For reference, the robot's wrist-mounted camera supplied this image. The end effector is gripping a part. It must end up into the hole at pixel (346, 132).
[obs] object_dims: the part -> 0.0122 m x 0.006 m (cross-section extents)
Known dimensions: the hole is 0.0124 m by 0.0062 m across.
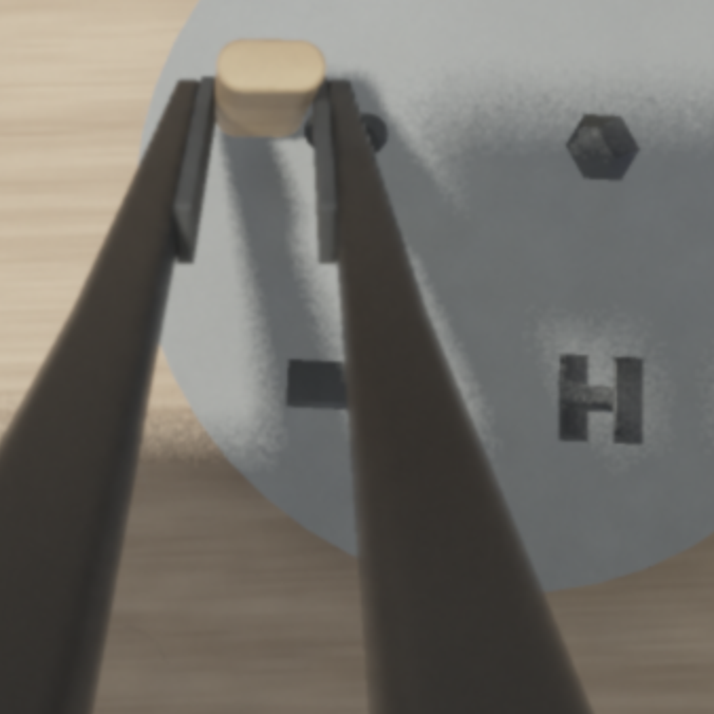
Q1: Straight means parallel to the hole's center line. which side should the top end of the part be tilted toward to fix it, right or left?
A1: left

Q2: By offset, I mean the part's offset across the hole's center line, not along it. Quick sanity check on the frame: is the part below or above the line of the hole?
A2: Above

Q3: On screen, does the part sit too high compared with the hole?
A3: Yes

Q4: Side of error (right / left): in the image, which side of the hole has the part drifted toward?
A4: Left

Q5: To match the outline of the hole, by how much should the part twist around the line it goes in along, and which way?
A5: Clockwise, 3°.

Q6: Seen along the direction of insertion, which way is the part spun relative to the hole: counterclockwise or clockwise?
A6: It's spun counterclockwise.
